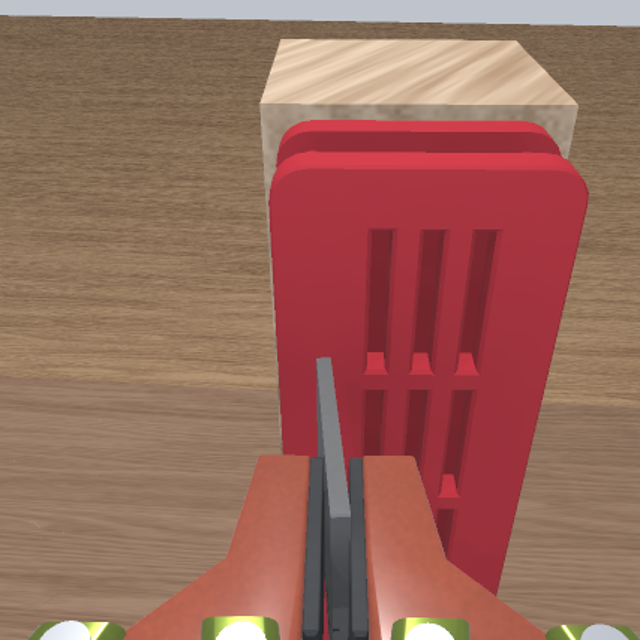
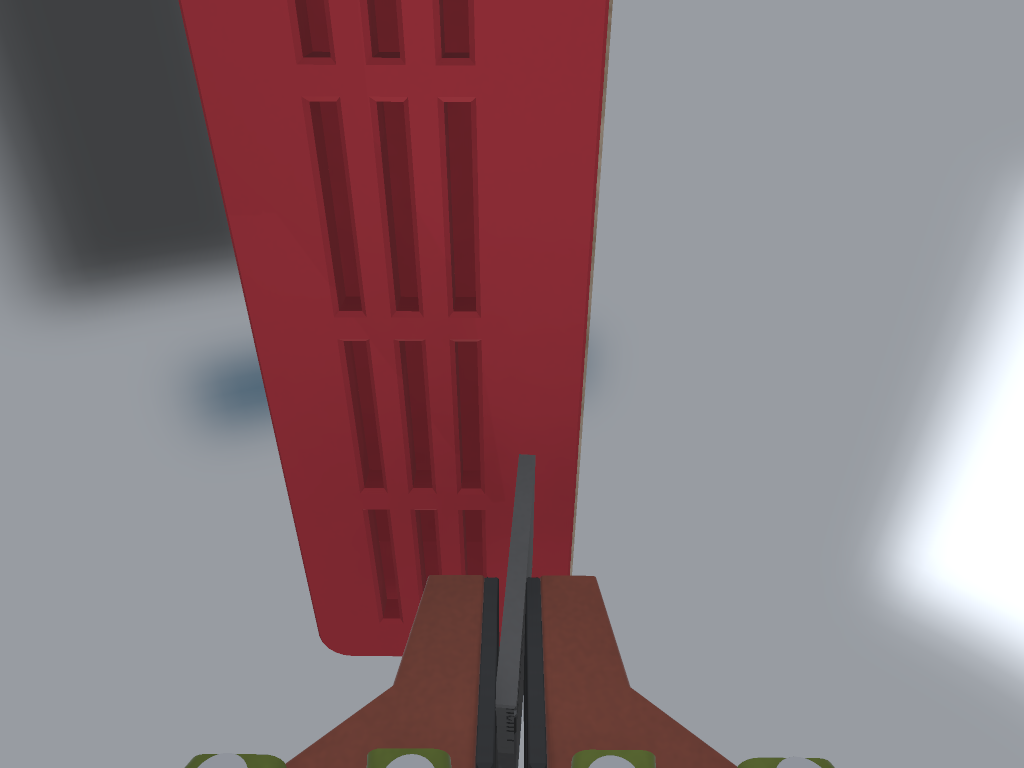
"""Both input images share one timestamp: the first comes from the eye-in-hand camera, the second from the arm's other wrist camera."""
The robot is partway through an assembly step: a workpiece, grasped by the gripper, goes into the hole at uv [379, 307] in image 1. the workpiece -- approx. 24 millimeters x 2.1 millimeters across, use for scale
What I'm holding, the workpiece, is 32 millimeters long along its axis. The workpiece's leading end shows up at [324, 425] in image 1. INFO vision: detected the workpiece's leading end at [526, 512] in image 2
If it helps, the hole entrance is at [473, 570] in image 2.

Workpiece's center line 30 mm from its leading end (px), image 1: [339, 586]
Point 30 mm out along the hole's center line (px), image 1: [393, 467]
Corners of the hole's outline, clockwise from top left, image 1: [372, 232], [393, 232], [385, 371], [366, 371]
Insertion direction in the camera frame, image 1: [0.00, -0.54, 0.84]
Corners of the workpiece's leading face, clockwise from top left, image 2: [519, 453], [535, 454], [532, 562], [518, 561]
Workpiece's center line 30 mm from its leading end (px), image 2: [507, 737]
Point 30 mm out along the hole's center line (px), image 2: [461, 755]
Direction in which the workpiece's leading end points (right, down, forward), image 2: [0.08, -0.67, 0.74]
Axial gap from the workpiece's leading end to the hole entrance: 6 mm
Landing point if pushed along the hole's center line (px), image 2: [525, 484]
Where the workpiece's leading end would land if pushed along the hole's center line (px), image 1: [324, 398]

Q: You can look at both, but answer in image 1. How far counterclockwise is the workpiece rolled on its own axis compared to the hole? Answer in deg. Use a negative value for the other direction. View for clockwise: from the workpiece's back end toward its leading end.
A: 0

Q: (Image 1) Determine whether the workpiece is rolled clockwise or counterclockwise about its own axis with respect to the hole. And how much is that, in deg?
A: 0°

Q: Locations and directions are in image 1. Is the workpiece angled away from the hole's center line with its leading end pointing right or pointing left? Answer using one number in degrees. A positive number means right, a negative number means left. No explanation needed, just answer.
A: -5

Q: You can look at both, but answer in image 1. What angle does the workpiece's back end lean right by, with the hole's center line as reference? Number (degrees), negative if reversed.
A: 5

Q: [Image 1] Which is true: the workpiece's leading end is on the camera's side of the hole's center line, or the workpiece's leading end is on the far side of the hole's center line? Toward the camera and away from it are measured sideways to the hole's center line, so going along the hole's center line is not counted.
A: Far side

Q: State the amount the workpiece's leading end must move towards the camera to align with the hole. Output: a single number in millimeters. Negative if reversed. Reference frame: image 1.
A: 18

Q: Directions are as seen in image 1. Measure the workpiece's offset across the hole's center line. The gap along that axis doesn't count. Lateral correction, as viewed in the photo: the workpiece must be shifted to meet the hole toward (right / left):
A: Right

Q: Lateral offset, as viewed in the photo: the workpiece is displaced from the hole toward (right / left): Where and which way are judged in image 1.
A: Left

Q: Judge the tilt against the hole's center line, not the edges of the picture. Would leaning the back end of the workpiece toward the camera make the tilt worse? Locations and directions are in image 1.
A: Yes

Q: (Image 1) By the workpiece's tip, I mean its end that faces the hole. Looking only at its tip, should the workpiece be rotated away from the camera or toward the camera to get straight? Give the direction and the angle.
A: Toward the camera, 9°
